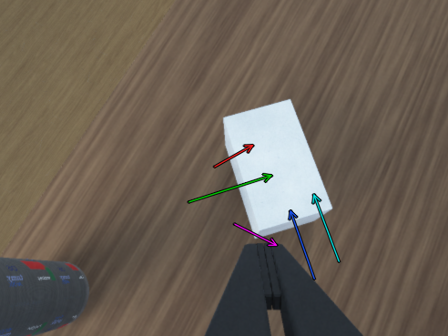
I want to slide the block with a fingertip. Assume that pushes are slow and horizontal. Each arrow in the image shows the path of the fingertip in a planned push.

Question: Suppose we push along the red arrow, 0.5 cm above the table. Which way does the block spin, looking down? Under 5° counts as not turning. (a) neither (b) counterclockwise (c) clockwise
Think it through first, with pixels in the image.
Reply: The push goes from (214, 166) to (252, 145).
In the image, it goes mostly right.
The center of mass is at (271, 172). Projected to the push's height, it's at (269, 180).
The push's line passes above the center of mass.
Pushing right, above the center of mass, turns it clockwise.
Answer: c
